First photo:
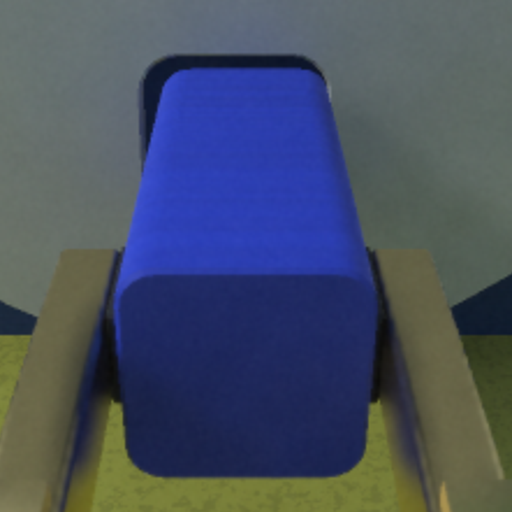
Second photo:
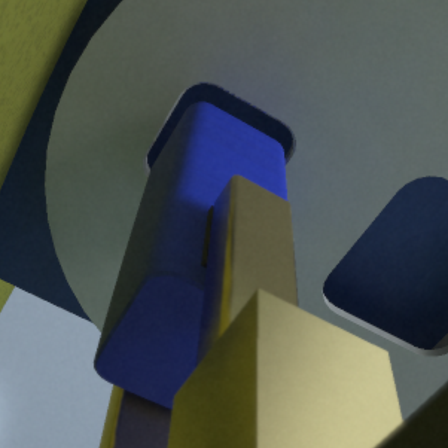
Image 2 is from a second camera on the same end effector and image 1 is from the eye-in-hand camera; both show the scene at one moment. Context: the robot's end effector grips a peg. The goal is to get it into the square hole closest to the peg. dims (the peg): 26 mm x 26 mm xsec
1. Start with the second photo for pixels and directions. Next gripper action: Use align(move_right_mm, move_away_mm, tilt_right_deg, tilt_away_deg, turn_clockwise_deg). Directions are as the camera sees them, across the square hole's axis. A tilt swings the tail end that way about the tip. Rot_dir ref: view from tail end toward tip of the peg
align(0.2, -1.7, 0, 0, 0)
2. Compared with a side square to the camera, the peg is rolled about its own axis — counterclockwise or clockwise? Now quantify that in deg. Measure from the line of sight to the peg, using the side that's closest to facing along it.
23.0° clockwise
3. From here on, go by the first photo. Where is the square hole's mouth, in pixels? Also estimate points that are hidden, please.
(234, 144)
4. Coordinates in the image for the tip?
(245, 145)
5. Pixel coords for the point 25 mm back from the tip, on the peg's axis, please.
(245, 210)
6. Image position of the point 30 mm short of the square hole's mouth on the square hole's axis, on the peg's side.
(232, 223)
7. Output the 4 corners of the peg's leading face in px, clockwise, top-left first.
(165, 71), (325, 71), (320, 216), (169, 216)
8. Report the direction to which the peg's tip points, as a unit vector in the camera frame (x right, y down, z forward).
[0.00, -0.52, 0.86]
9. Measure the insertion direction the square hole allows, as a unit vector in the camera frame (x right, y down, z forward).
[0.00, -0.52, 0.86]
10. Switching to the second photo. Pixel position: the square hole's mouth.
(218, 154)
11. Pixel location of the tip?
(216, 164)
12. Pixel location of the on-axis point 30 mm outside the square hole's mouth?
(209, 218)
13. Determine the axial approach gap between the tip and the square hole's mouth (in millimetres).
2
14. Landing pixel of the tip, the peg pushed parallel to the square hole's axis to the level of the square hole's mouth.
(216, 160)
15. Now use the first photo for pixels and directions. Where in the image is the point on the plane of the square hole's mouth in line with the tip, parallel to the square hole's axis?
(245, 142)
